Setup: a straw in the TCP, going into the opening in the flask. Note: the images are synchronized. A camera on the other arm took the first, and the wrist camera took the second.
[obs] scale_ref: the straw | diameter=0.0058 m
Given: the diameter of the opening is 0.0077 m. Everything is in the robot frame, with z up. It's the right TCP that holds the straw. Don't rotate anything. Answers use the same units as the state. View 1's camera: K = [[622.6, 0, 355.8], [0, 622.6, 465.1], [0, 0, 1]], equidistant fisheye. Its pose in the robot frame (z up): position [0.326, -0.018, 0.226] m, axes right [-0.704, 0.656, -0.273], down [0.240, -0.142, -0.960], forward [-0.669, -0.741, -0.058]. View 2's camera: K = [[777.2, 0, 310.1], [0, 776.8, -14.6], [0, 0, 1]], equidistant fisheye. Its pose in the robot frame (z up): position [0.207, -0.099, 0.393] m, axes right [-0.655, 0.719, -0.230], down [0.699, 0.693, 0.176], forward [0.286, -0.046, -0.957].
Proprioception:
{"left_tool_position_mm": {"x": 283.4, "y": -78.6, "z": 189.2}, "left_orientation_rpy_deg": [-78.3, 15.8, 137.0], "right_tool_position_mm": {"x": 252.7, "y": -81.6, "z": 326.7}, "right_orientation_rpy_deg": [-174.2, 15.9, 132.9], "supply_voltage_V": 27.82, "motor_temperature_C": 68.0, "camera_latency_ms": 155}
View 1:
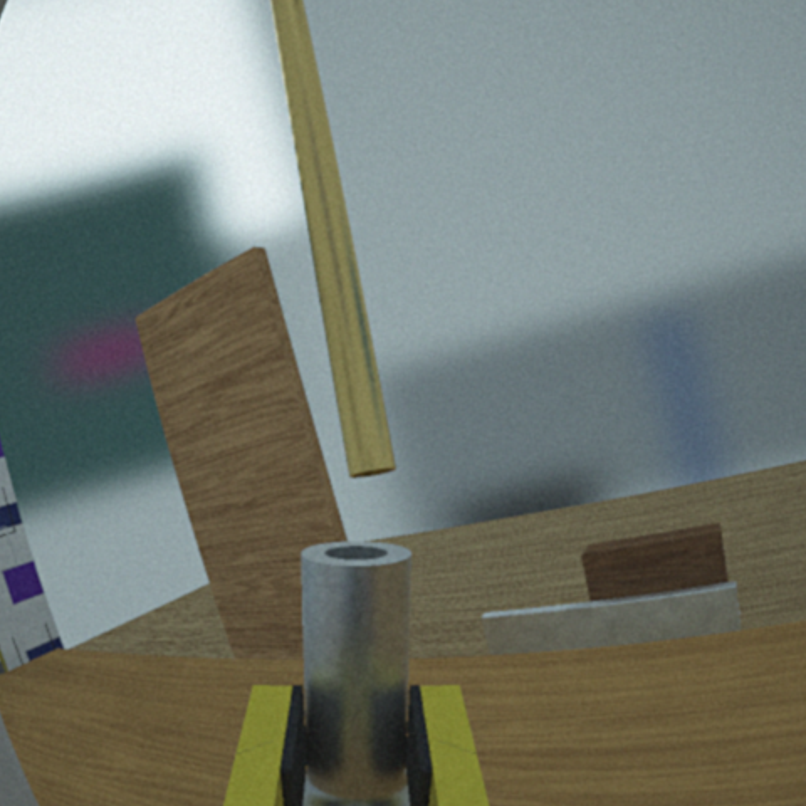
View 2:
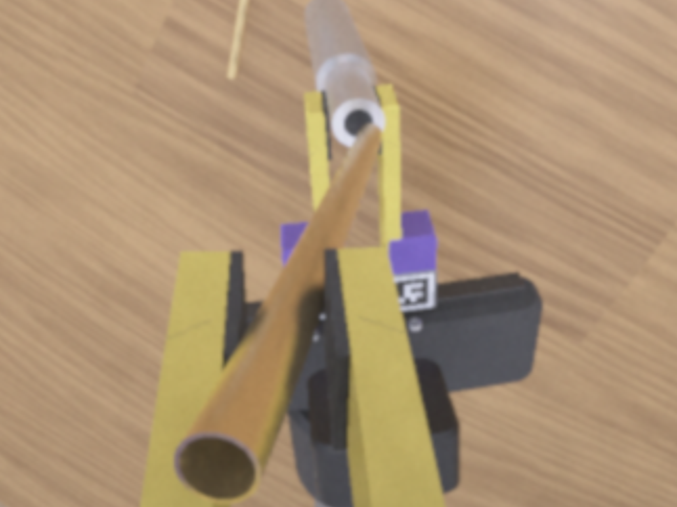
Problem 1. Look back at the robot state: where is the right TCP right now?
{"x": 252.7, "y": -81.6, "z": 326.7}
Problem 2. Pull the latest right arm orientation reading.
[-174.2, 15.9, 132.9]
